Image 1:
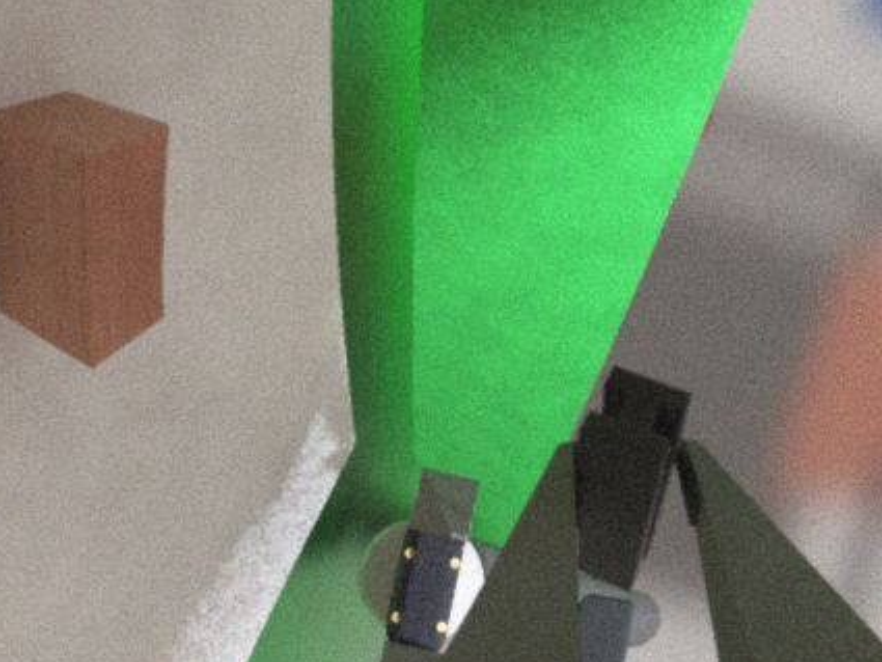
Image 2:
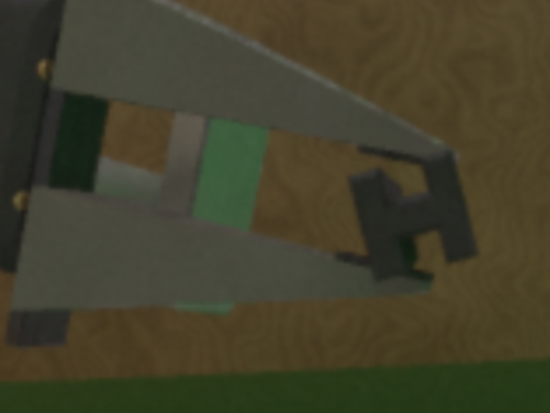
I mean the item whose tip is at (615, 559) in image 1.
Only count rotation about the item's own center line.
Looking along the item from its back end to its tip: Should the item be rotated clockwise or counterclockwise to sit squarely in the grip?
Counterclockwise

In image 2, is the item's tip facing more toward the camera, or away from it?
Toward

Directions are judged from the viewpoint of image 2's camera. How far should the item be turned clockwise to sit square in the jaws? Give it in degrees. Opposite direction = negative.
+27
